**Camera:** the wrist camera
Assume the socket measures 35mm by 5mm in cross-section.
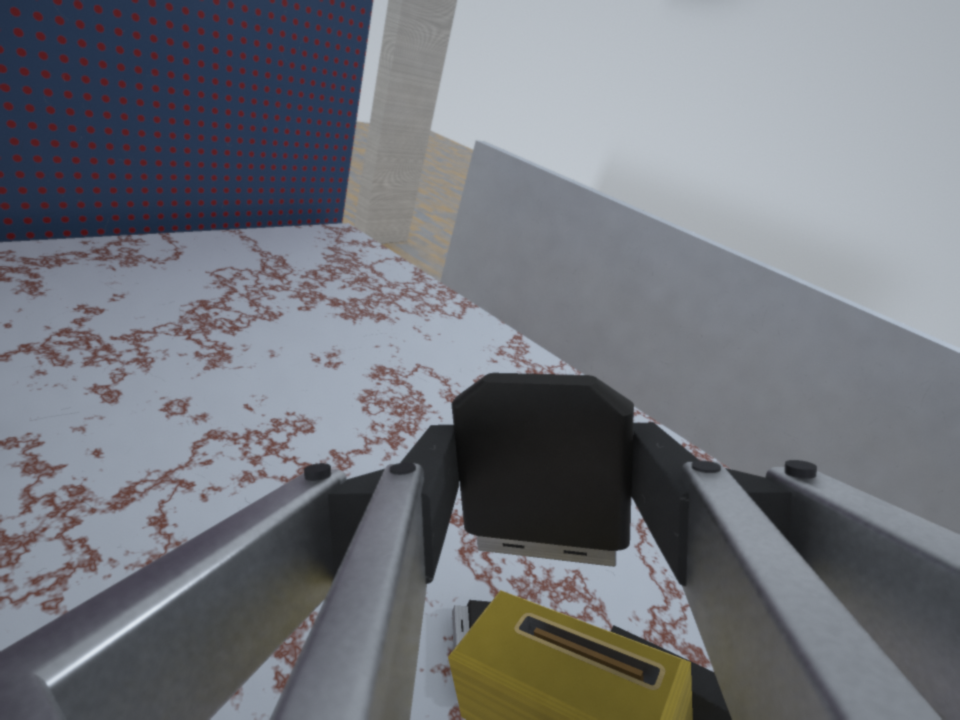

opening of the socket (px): (584, 647)
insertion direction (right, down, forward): [0.15, 0.94, 0.32]
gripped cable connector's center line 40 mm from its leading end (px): (539, 409)
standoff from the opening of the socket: 18.9 mm
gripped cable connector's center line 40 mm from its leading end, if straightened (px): (526, 409)

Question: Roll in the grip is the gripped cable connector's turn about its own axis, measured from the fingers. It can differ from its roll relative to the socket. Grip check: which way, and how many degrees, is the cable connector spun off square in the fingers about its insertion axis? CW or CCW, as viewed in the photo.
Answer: CW 11°

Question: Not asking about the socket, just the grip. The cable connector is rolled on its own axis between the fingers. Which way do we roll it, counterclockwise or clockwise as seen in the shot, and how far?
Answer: Counterclockwise, 11°

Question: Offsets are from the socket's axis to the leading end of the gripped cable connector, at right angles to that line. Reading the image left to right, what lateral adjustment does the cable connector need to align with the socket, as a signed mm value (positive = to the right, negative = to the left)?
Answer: +6.6 mm

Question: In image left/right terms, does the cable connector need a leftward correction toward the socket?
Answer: No
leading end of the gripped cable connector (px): (545, 552)
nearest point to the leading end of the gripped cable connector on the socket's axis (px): (577, 585)
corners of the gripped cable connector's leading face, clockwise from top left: (481, 539), (616, 554), (616, 567), (477, 551)

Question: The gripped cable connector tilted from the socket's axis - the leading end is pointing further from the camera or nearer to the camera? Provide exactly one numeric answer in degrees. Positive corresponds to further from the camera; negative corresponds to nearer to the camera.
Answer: 1
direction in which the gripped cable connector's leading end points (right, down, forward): [0.08, 0.94, 0.34]
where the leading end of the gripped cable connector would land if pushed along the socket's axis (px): (553, 611)

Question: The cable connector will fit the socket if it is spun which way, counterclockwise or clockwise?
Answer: clockwise

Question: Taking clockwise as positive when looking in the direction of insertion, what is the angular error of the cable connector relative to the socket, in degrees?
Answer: -20°

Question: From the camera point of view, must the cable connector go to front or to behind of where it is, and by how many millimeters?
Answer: To front, 11.9 mm

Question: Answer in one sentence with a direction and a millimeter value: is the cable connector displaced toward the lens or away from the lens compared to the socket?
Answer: It is displaced 11.9 mm away from the lens.
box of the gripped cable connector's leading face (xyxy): [477, 539, 616, 567]
